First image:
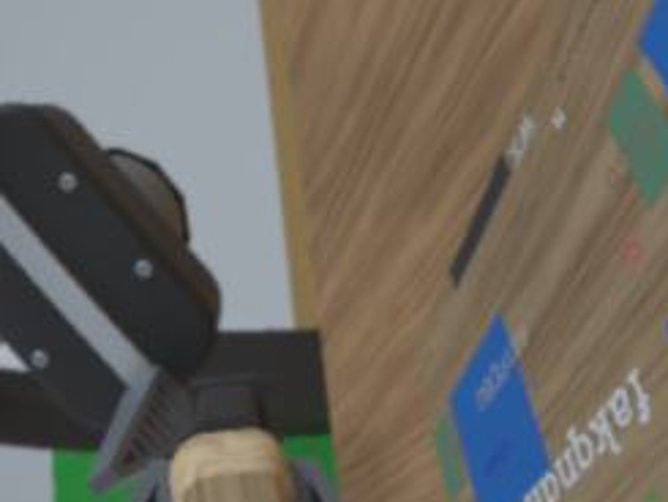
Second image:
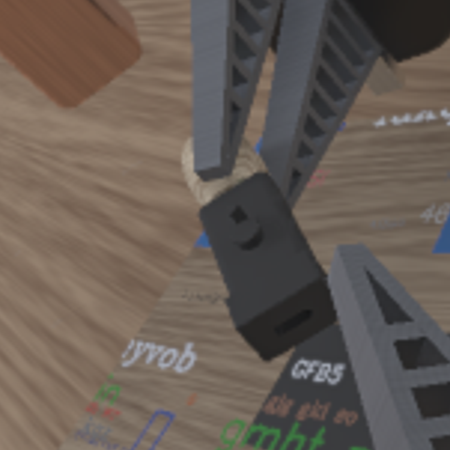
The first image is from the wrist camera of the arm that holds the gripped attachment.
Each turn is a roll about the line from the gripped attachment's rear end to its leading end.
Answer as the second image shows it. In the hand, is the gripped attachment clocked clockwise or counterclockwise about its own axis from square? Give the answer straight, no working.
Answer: Clockwise
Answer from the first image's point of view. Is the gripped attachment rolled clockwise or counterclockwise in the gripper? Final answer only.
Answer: Counterclockwise
